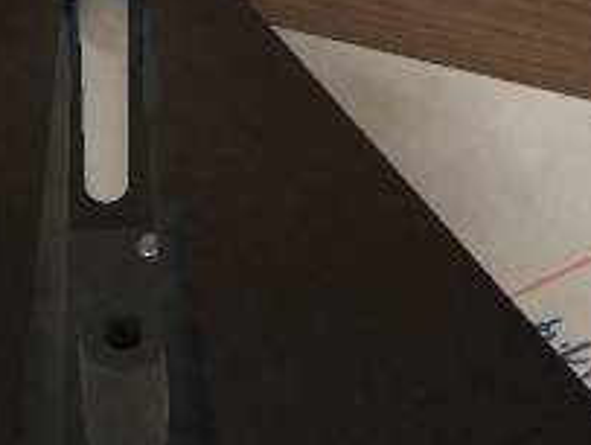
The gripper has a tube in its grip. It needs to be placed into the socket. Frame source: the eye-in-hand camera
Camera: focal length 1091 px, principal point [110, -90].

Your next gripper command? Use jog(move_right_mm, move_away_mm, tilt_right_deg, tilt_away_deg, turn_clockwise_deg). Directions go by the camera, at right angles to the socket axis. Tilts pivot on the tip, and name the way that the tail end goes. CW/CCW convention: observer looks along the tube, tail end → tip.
jog(1.8, -8.1, -1, -1, 0)

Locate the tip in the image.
[106, 184]

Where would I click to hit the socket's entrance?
[123, 331]

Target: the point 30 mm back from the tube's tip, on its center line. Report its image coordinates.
[104, 30]

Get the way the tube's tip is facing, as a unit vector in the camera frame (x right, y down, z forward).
[0.01, 0.80, 0.60]

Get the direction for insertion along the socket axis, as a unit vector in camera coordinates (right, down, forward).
[0.02, 0.80, 0.60]

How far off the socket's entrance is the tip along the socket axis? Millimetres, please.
24 mm

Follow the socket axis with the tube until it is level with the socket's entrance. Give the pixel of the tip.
[110, 284]
